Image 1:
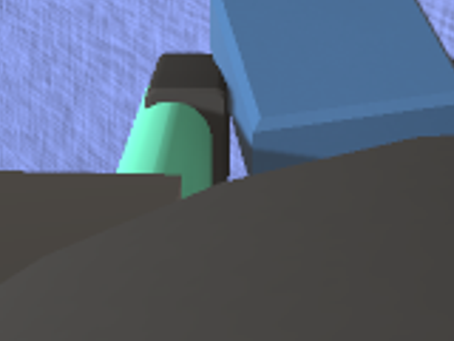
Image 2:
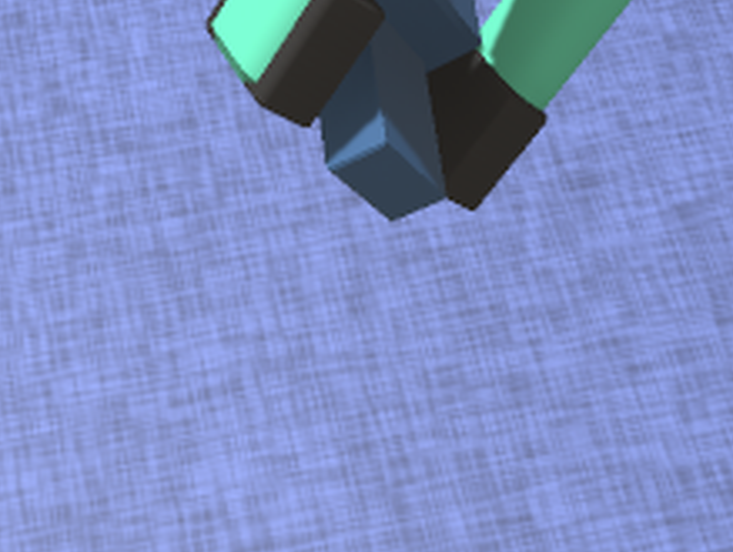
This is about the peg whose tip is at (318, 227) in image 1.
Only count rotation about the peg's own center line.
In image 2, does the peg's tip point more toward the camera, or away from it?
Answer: Toward
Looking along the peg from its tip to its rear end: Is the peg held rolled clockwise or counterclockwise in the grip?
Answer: Clockwise
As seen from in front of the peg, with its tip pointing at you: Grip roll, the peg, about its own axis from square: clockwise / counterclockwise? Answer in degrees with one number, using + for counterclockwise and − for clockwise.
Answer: -13.0
